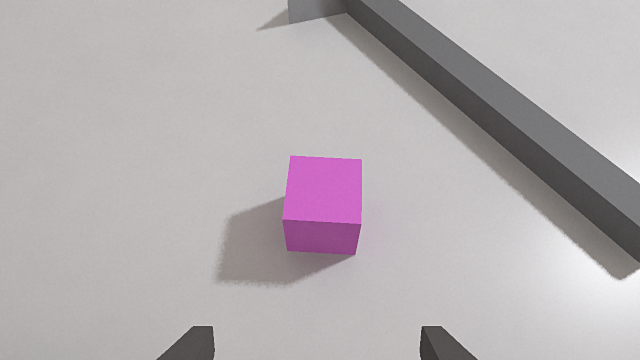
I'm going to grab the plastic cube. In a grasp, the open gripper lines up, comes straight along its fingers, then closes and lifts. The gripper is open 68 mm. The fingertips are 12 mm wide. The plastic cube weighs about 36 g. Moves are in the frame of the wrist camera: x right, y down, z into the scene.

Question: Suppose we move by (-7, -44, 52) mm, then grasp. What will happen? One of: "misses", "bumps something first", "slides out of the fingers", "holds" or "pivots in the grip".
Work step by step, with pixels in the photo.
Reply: Open fingertips: (228, 197) and (378, 197)
Their height above the table: 30 mm
Way in: clear.
The fingers overlap it by 13 mm from their tips.
Width at the pads: 34 mm
Once gripped, the pads press on it head-on.
Weight: about 36 g
Center of mass: (323, 206)
The pads can hold that.
Answer: holds

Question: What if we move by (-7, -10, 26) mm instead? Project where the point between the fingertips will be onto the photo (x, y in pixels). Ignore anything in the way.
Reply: (298, 287)

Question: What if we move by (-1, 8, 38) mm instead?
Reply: (314, 323)

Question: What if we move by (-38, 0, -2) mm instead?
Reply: (201, 340)

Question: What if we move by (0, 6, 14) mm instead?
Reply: (317, 340)

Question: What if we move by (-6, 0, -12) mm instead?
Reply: (295, 354)

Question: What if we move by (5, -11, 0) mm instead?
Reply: (331, 305)

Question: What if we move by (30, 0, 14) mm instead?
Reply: (401, 323)

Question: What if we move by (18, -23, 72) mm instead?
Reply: (354, 238)
